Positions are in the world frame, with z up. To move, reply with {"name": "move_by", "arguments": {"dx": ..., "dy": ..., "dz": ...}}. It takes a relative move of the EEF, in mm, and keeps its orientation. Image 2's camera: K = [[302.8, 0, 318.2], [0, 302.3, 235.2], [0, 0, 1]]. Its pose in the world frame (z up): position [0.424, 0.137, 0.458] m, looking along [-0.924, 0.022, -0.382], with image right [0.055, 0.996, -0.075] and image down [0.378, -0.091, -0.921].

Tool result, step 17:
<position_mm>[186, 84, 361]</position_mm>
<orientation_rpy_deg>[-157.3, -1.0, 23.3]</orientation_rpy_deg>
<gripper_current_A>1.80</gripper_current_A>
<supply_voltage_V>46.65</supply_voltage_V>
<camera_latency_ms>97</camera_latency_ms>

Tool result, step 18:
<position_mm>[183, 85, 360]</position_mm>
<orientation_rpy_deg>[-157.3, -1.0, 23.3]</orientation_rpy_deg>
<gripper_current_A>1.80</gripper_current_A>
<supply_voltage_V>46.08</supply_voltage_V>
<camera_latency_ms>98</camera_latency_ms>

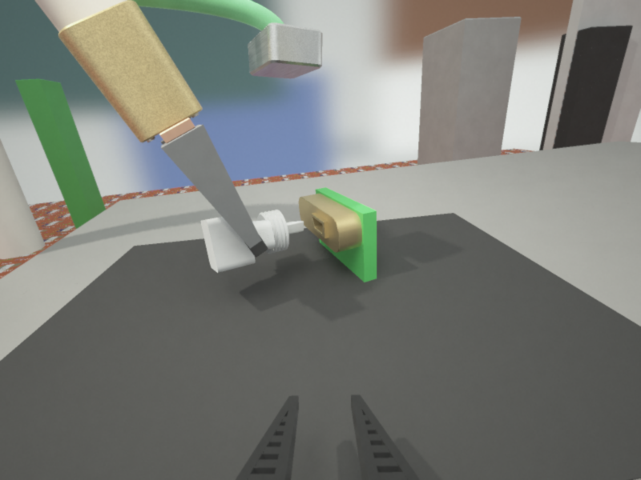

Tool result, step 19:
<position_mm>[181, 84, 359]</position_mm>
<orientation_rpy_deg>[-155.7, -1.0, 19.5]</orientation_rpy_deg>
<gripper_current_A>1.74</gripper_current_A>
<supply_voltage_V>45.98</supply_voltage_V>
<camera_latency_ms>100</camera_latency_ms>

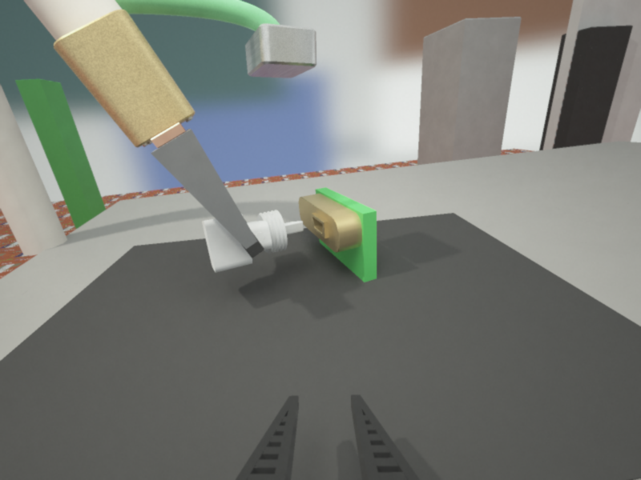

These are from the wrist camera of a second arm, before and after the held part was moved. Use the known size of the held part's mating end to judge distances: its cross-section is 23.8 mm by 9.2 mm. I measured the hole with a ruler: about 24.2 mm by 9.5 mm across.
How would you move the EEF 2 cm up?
{"name": "move_by", "arguments": {"dx": 0, "dy": 0, "dz": 20}}

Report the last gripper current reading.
1.74 A
